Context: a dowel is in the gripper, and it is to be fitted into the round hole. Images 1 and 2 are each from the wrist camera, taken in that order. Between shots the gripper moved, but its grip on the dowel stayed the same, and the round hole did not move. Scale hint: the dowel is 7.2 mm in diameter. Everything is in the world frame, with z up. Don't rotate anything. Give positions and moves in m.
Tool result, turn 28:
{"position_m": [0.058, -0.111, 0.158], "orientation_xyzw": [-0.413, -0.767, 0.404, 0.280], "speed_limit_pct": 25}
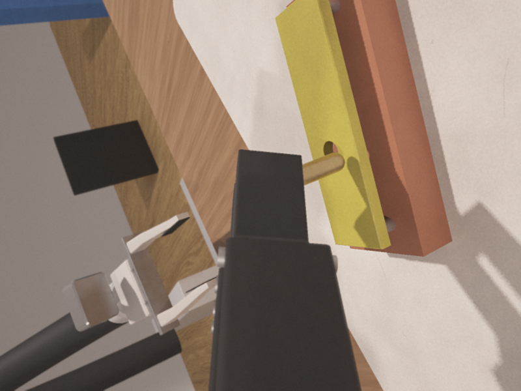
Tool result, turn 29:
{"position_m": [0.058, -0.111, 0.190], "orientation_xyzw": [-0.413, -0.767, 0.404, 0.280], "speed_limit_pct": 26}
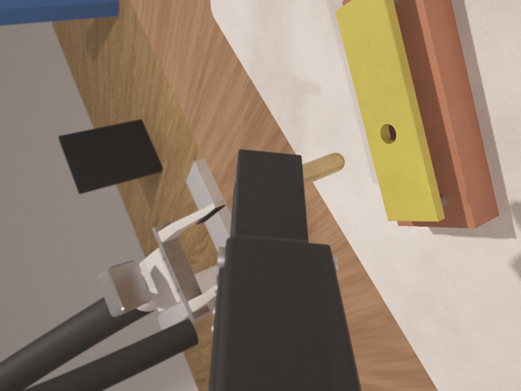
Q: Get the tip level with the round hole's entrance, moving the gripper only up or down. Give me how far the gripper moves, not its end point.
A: [0.000, 0.000, -0.035]
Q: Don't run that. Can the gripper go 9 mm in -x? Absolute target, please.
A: [0.049, -0.111, 0.190]
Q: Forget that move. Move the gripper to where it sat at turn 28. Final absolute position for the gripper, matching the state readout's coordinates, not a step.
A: [0.058, -0.111, 0.158]
